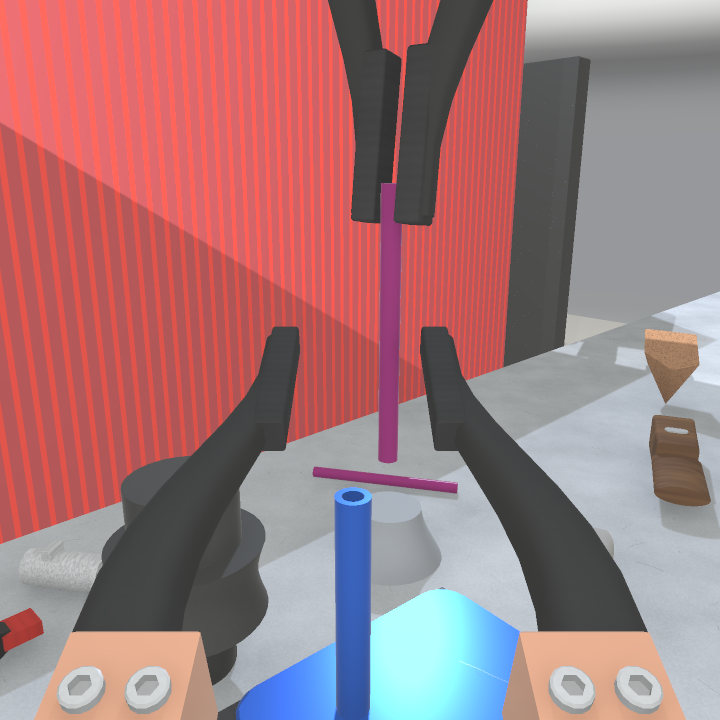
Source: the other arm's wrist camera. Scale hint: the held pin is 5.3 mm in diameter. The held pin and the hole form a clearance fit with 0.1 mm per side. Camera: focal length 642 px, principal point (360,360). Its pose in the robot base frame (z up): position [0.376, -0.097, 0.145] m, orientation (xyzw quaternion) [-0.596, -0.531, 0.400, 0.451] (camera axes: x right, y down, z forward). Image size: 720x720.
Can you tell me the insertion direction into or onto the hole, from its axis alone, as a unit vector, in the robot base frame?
[0.00, 0.00, -1.00]
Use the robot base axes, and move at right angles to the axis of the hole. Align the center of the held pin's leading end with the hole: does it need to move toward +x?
Yes
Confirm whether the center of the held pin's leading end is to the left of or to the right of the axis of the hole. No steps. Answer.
Right
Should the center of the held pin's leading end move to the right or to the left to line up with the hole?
Left
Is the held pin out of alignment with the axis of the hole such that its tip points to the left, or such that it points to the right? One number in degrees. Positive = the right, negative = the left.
0
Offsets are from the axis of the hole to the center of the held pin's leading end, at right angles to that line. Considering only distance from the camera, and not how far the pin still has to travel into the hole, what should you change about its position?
Move it closer to the camera
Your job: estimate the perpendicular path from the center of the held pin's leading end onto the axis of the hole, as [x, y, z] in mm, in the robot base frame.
[17.2, -11.2, 0.0]
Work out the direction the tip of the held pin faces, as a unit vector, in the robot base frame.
[0.00, 0.00, -1.00]
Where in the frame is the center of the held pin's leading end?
(387,459)
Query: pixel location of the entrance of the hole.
(353,496)
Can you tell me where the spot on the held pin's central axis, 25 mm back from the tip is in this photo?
(389,370)
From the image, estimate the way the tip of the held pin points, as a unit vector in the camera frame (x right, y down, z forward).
[0.00, 0.96, 0.28]
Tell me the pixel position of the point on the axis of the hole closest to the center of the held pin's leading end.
(353,491)
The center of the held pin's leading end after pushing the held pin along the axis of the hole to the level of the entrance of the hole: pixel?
(387,463)
